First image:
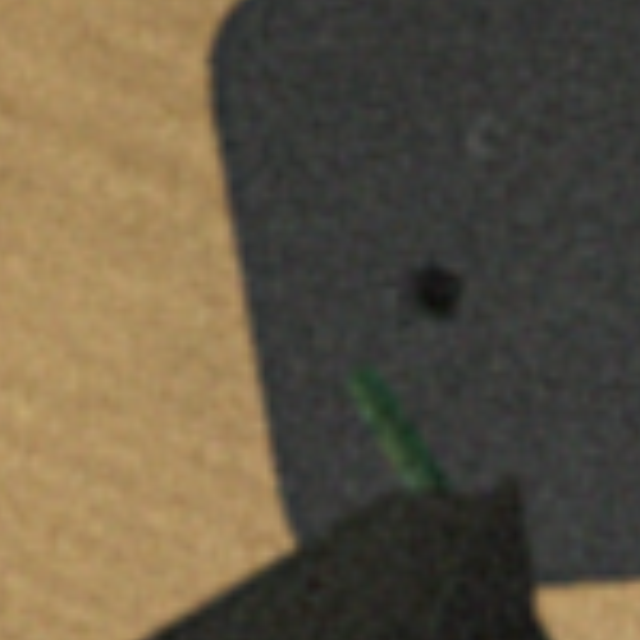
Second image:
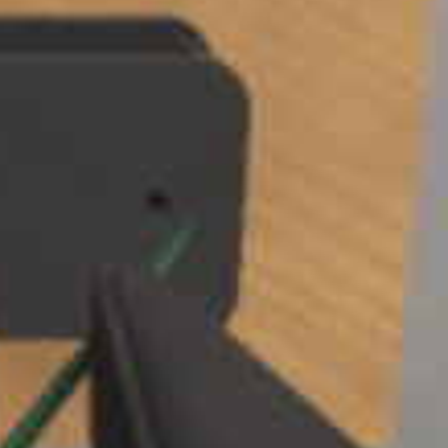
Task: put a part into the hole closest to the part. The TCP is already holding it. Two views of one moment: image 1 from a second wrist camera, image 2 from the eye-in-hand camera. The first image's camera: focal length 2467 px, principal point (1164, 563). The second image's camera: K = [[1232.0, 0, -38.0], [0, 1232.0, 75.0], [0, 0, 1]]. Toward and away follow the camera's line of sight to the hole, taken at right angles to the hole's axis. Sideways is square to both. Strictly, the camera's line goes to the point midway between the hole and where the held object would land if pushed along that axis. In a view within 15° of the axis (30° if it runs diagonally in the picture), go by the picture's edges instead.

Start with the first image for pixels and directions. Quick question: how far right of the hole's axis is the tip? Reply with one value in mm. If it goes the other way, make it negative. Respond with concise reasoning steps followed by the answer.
Tip at (355, 367), hole at (435, 290)
Gap along the axis ≈ 10.0 mm
Pushed straight in, it lands at (392, 325)
Its miss has a component of 47.0 px left
Scale that way ≈ 15.94 px/mm
Offset = 47.0 / 15.94 = 2.9 mm
=> -2.9

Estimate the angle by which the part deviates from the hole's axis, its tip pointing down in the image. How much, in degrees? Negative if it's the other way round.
-3

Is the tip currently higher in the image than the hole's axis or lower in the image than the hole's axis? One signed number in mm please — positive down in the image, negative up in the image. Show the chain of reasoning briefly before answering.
Tip at (355, 367), hole at (435, 290)
Gap along the axis ≈ 10.0 mm
Pushed straight in, it lands at (392, 325)
Its miss has a component of 34.0 px down in the image
Scale that way ≈ 15.34 px/mm
Offset = 34.0 / 15.34 = 2.2 mm
=> 2.2

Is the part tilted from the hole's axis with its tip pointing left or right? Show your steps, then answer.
Tip at (355, 367)
20 mm back along its center line: (423, 475)
If it were straight, that would be at (267, 469)
The difference has a component of 147.2 px right
At about 19.22 px/mm, that's 147.2 / 19.22 = 7.7 mm
Its back end leans asin(7.7 / 20) = 23° that way, so its tip points left
=> left
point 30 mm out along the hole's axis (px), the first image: (319, 428)
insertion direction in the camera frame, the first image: [-0.07, -0.34, 0.94]
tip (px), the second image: (193, 218)
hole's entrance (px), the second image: (157, 206)
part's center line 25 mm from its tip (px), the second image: (145, 279)
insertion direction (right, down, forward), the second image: [0.00, -0.25, 0.97]
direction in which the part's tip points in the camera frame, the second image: [0.38, -0.17, 0.91]
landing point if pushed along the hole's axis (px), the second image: (180, 191)
